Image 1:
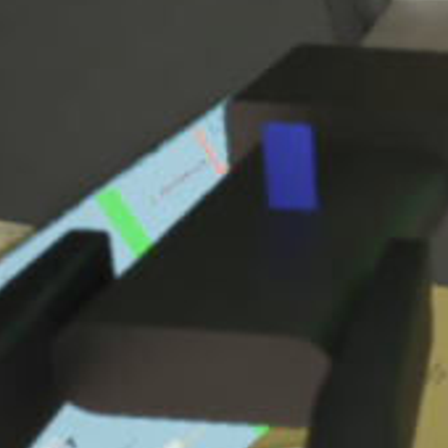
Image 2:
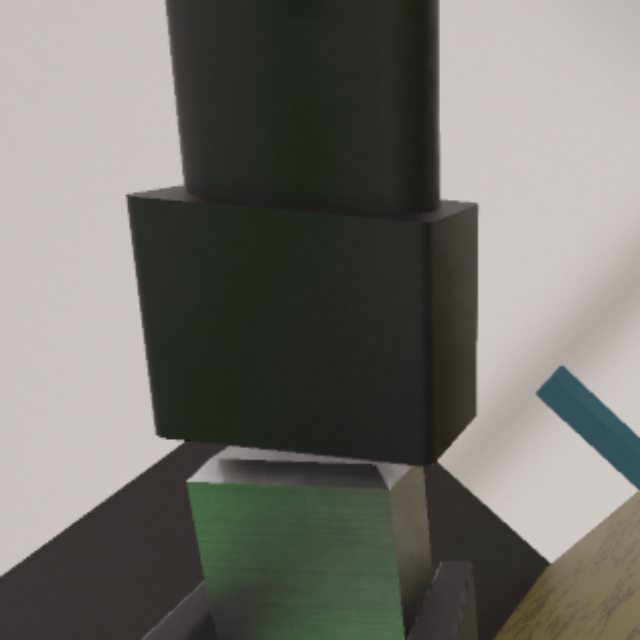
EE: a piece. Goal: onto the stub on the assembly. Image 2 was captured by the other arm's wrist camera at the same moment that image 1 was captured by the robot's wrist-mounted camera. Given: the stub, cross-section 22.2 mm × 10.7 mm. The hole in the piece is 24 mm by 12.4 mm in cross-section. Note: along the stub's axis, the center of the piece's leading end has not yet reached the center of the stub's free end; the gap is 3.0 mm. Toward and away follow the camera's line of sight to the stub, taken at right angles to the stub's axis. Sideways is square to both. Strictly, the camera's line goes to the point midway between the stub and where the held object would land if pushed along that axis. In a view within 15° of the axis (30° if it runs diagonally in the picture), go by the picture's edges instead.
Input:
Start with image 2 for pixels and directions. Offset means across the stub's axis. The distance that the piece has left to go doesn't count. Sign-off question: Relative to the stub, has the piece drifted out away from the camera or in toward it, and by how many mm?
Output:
In toward the camera, 1 mm
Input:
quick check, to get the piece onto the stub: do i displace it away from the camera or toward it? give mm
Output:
away from the camera, 1 mm
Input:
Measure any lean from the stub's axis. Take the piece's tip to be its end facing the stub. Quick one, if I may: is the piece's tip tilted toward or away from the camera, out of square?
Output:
Away
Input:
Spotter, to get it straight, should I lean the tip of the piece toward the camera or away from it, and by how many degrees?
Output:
Toward the camera, 2°
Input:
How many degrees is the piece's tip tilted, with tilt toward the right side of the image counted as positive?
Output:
-4°
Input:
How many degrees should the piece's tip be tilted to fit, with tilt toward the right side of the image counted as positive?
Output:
4°
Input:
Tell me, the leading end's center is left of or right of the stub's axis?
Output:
Right
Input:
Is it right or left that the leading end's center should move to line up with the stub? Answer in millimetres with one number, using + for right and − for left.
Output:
-2
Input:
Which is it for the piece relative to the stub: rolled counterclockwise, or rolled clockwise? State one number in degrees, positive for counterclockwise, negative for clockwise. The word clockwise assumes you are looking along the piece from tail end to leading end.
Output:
0
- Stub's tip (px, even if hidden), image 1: (429, 104)
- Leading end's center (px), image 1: (405, 111)
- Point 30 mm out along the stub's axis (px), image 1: (383, 194)
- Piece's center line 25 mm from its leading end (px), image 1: (347, 183)
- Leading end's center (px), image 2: (325, 425)
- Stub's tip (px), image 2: (306, 450)
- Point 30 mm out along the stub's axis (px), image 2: (267, 162)
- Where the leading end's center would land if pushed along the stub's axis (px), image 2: (329, 452)
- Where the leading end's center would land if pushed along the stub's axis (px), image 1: (409, 103)
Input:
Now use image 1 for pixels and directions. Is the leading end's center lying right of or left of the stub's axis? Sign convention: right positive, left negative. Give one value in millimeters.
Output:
-2
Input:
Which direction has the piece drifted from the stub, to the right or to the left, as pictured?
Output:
It has drifted to the left.
